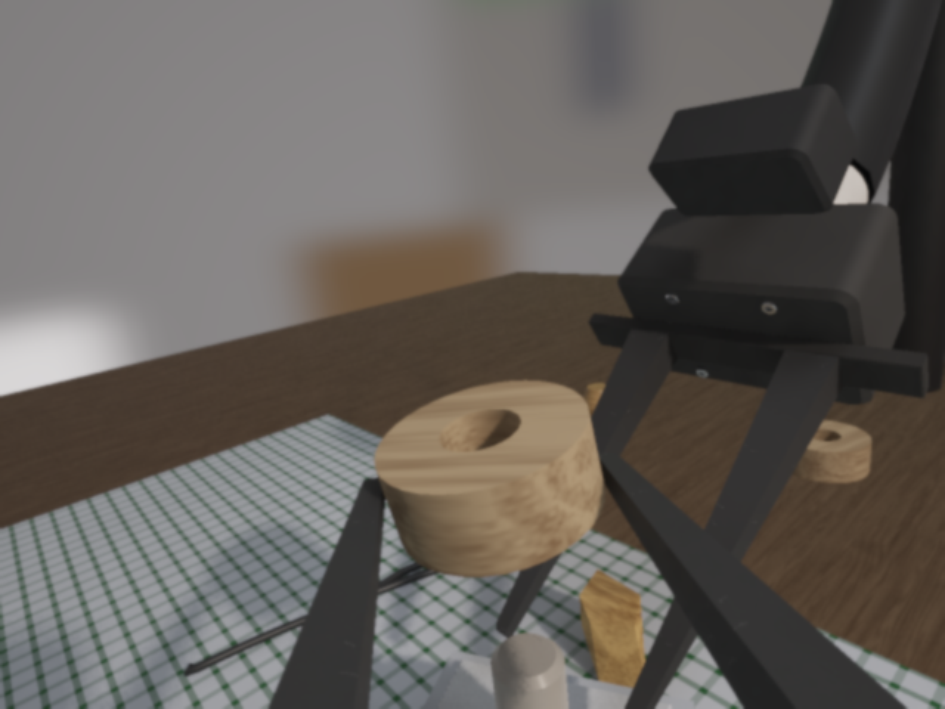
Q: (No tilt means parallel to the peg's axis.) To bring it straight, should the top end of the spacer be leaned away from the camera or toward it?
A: Lean it 5 degrees away from the camera.
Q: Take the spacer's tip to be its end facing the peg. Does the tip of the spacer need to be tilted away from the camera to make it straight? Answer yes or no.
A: no
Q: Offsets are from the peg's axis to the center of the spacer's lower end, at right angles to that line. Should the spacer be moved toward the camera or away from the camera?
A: toward the camera
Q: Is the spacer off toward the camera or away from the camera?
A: away from the camera
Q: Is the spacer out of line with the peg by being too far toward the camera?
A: No
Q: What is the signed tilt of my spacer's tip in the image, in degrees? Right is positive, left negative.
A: 8°
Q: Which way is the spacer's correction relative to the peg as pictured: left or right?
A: Right
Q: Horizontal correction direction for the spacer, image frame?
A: right
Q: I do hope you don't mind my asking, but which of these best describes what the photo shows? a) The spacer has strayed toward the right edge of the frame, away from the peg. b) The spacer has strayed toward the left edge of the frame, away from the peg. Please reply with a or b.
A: b
